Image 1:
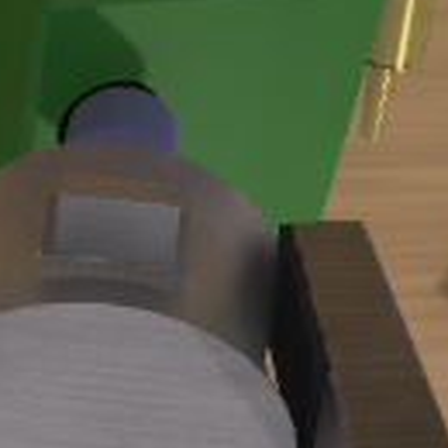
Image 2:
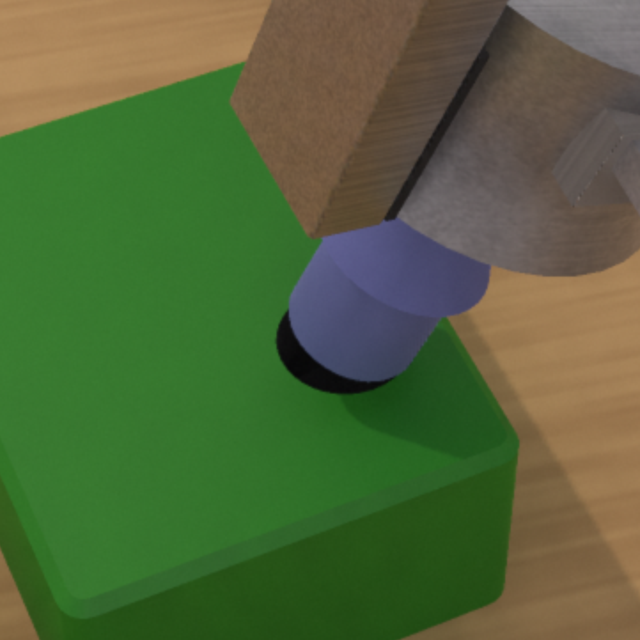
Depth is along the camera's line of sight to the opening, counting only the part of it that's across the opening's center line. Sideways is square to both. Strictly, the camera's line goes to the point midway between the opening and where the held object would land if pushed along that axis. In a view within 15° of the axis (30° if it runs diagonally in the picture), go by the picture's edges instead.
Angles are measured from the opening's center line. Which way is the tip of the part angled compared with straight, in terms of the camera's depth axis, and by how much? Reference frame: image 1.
Away from the camera, 16°

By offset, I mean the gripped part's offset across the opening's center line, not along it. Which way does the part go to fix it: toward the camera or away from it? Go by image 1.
Away from the camera, 1.8 mm.

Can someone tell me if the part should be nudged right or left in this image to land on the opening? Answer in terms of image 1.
It should be nudged left.

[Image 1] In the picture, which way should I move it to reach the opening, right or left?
left

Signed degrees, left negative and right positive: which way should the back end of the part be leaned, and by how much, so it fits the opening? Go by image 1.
+18°
